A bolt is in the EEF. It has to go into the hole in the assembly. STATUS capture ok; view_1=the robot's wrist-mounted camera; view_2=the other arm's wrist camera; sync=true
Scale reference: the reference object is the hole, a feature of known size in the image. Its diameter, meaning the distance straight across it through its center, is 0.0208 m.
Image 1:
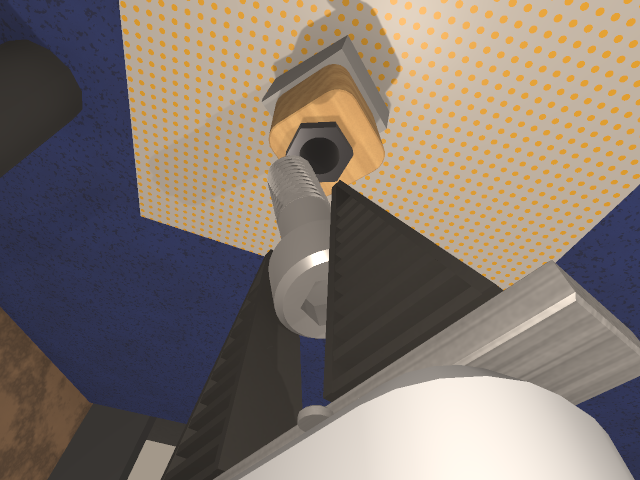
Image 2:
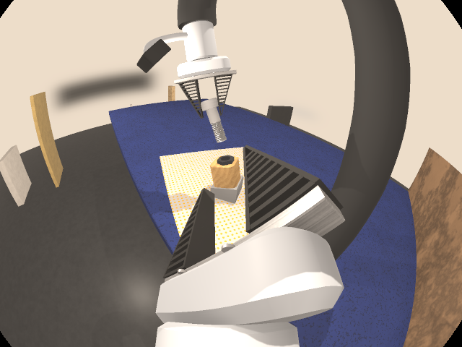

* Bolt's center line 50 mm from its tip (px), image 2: (213, 114)
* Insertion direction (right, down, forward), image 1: [0.00, -0.59, 0.80]
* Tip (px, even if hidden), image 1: (290, 176)
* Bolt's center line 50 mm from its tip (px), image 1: (313, 243)
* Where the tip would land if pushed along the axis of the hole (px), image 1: (294, 135)
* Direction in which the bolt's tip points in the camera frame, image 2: [0.30, 0.88, 0.36]
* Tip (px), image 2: (221, 140)
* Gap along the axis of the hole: 42 mm
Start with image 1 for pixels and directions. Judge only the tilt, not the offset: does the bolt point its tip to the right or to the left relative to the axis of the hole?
Left
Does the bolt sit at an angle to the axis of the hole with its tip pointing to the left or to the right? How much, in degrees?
Left, 11°
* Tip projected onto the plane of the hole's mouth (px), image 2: (225, 161)
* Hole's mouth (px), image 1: (319, 156)
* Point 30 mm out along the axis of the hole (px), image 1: (320, 185)
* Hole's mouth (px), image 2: (225, 158)
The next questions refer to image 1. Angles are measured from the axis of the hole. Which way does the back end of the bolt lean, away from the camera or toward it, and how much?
Toward the camera, 4 degrees.
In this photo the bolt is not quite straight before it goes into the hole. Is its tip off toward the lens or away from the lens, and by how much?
Away from the lens, 4°
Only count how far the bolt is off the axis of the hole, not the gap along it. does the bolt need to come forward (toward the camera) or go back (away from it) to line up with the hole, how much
back, 11 mm
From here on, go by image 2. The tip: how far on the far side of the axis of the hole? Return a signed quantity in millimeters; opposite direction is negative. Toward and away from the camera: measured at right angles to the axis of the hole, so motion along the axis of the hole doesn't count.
-17
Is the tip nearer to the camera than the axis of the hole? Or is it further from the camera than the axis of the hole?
Nearer
